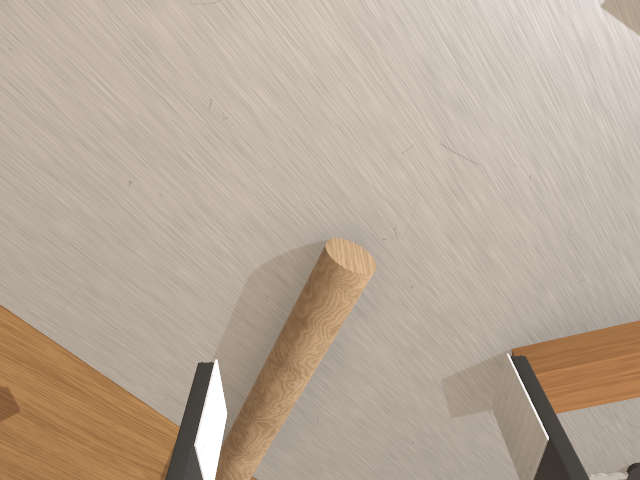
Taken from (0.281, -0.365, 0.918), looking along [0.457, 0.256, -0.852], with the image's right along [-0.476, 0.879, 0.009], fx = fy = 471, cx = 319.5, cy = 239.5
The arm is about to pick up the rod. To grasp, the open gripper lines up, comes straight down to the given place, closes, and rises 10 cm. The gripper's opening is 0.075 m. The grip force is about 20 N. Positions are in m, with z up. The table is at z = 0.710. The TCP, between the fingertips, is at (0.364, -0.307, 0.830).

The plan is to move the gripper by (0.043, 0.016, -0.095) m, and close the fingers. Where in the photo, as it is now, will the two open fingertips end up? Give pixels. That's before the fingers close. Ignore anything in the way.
(251, 298) and (403, 295)

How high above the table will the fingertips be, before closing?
0.025 m

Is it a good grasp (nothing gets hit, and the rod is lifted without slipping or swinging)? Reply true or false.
false

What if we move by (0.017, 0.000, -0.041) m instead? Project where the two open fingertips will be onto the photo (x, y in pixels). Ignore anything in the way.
(223, 328) and (430, 324)

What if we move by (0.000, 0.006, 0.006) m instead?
(238, 412) and (522, 406)

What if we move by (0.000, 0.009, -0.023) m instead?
(260, 338) and (495, 334)

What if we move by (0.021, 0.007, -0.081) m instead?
(250, 277) and (420, 274)

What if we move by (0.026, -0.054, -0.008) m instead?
(14, 358) and (279, 352)

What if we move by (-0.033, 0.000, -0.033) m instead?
(283, 232) and (533, 227)

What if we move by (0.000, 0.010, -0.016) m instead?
(263, 356) and (507, 351)
